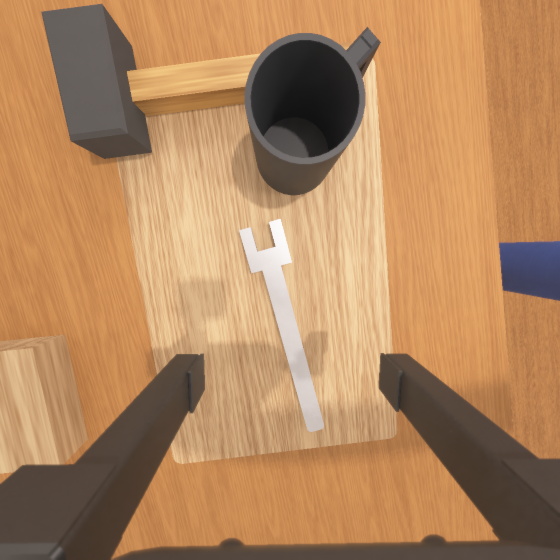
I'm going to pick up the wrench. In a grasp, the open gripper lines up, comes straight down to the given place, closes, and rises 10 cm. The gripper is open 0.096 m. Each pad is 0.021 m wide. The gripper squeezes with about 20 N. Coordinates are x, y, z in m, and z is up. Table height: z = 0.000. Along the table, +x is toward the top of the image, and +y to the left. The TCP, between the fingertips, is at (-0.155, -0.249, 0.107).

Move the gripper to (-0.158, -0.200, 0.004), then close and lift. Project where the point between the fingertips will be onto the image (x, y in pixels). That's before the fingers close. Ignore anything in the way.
(234, 321)

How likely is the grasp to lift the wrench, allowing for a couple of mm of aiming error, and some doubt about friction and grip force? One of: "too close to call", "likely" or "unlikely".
unlikely

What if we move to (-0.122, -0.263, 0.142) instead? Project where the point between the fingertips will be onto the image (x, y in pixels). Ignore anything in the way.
(334, 336)

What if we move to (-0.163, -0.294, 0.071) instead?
(353, 355)

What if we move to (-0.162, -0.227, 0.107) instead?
(252, 384)

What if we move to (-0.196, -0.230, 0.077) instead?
(262, 406)

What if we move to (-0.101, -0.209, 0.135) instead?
(201, 281)

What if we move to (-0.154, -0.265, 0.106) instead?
(321, 369)

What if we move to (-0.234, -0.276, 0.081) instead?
(328, 459)

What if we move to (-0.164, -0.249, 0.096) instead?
(291, 377)
